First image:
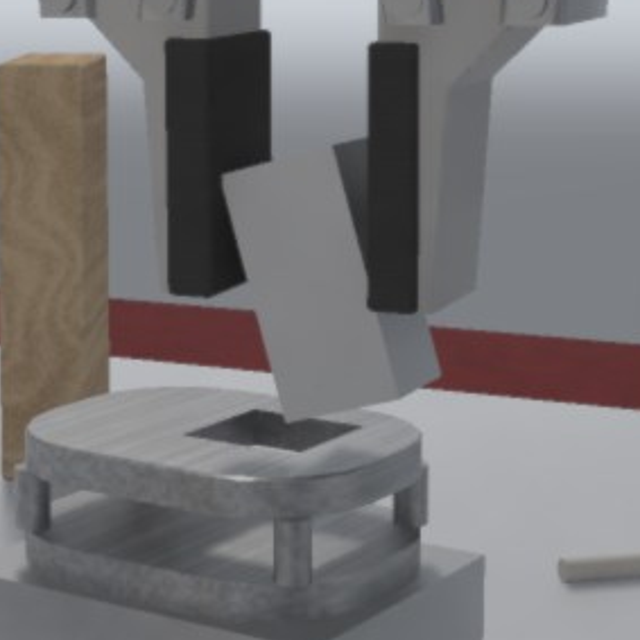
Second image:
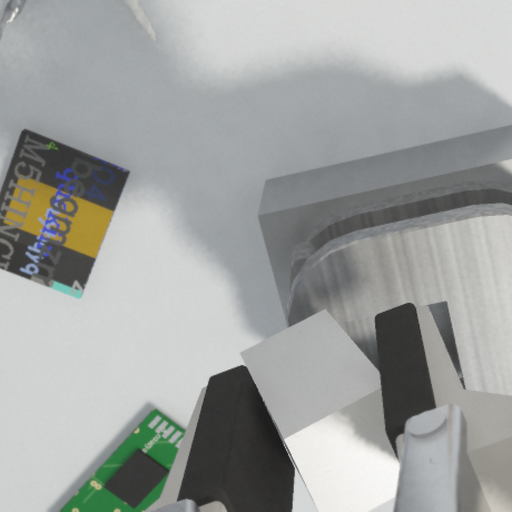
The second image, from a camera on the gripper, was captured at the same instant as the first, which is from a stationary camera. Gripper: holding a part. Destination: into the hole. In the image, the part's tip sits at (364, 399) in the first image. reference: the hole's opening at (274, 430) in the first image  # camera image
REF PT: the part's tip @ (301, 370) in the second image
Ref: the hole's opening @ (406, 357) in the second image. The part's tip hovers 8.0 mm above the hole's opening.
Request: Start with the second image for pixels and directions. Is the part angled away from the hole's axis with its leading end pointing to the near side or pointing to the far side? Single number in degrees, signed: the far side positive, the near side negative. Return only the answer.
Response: 5

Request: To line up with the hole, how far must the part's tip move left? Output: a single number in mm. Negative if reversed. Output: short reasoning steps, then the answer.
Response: Leading end at (301, 370), hole at (406, 357)
Gap along the axis ≈ 8.0 mm
Pushed straight in, it lands at (302, 349)
Its miss has a component of 103.2 px left
Scale that way ≈ 5.55 px/mm
Offset = 103.2 / 5.55 = 18.6 mm
Final answer: -18.6

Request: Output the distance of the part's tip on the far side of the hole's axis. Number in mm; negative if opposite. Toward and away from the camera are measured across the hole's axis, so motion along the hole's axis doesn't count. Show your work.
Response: The second image: leading end at (301, 370), hole at (406, 357)
The first image: leading end at (364, 399), hole at (274, 430)
Let g be the gap along the axis, d the offset away from the second image's camera, and s the offset to the right in the second image
s ≈ -18.6 mm
In the second image it looks -0.5 mm out along the axis: 0.46 g + 0.88 d + 0.1 s = -0.5
In the first image it looks 4.2 mm out along the axis: 0.97 g + 0.18 d + 0.17 s = 4.2
Solving: g = 8.1 mm, d = -2.7 mm
Final answer: -2.7

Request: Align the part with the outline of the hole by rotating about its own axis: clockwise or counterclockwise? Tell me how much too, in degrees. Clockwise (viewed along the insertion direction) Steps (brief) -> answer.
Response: Across its leading end, its midline runs from (258, 392) to (343, 348)
Matched to the hole, that would run from (256, 386) to (345, 354)
So it's rolled about 9° counterclockwise
Final answer: clockwise, 9°

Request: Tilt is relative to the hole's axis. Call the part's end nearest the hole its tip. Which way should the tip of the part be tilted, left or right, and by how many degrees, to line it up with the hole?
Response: Right, 16 degrees

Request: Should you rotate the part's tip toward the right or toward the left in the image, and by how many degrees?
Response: Toward the right, 16°
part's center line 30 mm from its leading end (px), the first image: (306, 178)
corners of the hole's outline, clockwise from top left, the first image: (181, 435), (254, 409), (365, 426), (295, 454)
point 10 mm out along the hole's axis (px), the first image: (274, 360)
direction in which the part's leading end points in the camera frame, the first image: [0.26, 0.97, 0.00]
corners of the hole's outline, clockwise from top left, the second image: (344, 322), (446, 300), (466, 391), (367, 412)
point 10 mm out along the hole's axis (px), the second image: (410, 384)
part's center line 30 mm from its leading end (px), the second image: (352, 448)
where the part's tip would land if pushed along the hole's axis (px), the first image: (363, 458)

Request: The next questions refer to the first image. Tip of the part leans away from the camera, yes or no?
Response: No

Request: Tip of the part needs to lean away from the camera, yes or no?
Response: Yes
